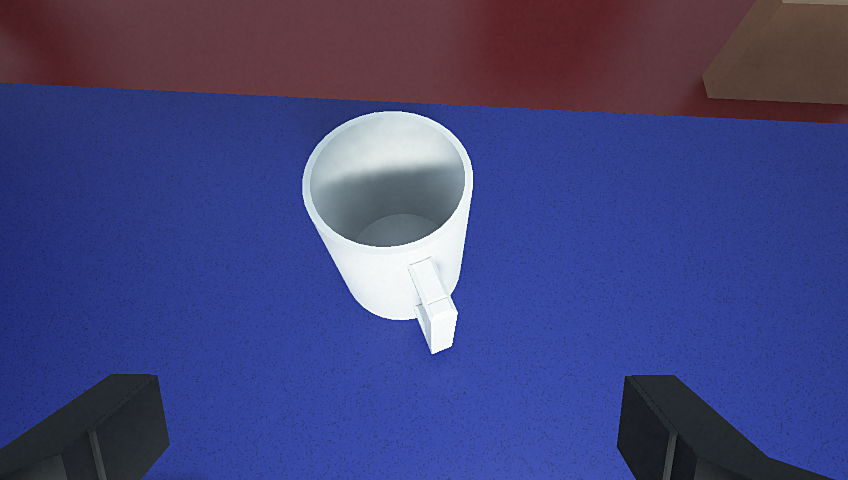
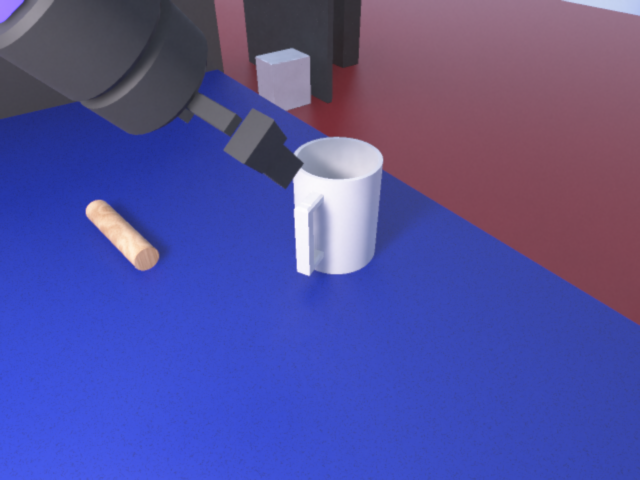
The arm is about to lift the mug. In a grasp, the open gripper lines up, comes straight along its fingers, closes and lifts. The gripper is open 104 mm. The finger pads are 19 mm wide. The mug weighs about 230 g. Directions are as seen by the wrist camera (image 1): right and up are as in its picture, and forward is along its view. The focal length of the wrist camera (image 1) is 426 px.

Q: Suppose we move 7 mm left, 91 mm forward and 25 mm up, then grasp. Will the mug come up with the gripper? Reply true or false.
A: true

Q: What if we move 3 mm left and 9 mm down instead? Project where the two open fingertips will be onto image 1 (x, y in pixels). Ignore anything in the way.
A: [153, 449] and [608, 451]

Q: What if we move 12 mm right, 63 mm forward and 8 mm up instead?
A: [296, 322] and [573, 322]

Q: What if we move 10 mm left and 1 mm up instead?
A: [123, 406] and [577, 407]
